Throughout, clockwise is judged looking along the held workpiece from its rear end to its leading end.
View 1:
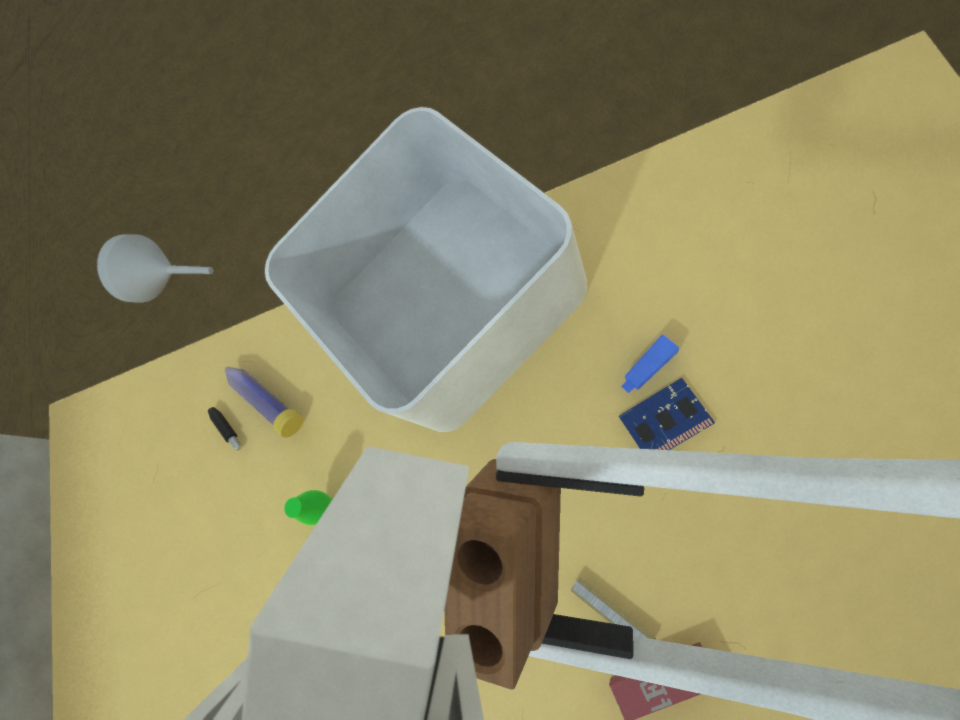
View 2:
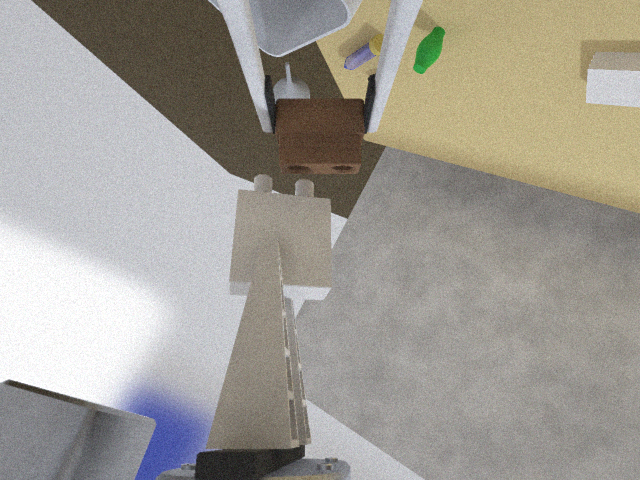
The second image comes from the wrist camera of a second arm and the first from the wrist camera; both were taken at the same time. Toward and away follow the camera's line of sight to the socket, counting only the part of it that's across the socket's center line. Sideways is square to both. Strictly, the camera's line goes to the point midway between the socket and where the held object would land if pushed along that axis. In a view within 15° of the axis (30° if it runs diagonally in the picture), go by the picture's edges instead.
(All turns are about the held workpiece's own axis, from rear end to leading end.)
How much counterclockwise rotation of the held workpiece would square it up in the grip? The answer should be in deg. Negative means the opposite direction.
16
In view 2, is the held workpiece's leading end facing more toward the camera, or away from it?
away
